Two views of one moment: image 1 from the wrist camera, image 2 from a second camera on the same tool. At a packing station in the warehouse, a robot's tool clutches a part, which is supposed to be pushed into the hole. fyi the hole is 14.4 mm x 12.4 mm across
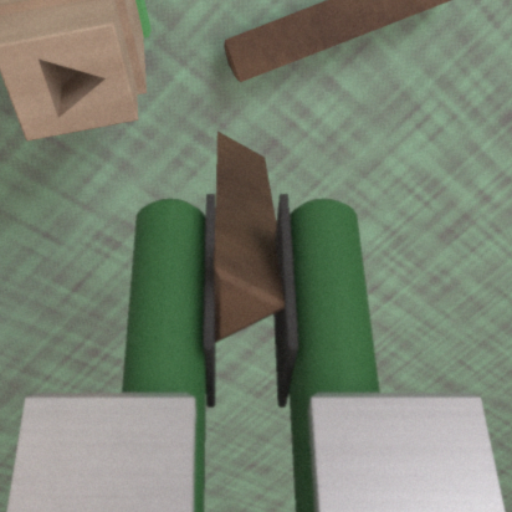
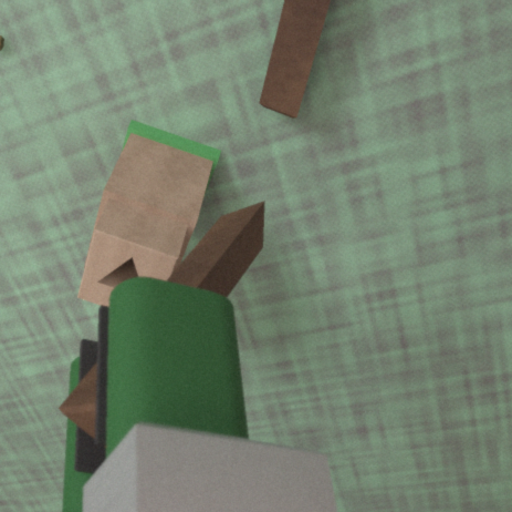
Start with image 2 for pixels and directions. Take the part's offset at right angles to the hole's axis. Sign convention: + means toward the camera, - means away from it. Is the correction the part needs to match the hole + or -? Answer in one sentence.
The correction is -.
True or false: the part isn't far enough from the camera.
True
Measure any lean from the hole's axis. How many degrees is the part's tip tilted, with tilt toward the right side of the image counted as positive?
17°
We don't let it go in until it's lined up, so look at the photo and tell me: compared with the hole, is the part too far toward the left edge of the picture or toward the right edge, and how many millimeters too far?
Toward the right edge, 26.7 mm
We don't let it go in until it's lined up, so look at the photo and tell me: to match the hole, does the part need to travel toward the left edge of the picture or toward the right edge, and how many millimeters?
Toward the left edge, 26.7 mm
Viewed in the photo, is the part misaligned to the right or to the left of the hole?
Right
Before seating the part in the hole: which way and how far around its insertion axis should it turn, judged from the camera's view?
counterclockwise 9°
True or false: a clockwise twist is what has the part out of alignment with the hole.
True
